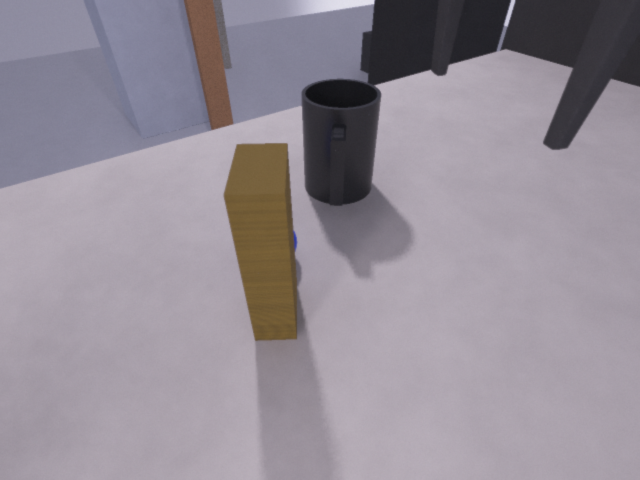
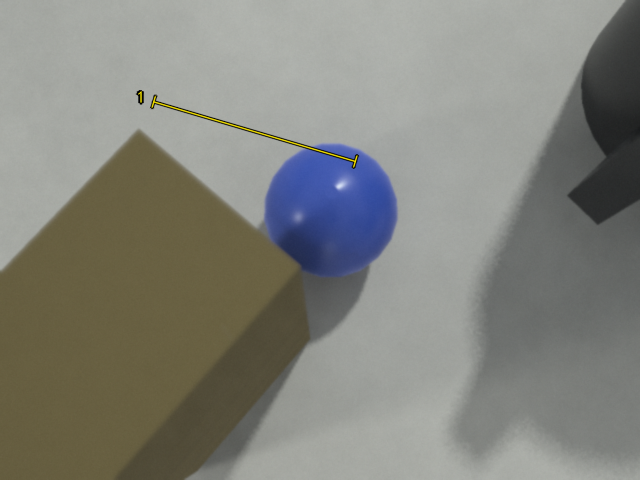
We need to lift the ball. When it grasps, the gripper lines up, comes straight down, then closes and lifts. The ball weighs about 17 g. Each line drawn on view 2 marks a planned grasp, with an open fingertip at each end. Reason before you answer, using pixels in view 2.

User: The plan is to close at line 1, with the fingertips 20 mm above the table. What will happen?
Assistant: Open fingertips: (153, 101) and (355, 161)
Way in: a finger hits the ball at (357, 154).
Answer: A finger hits the ball on the way in.
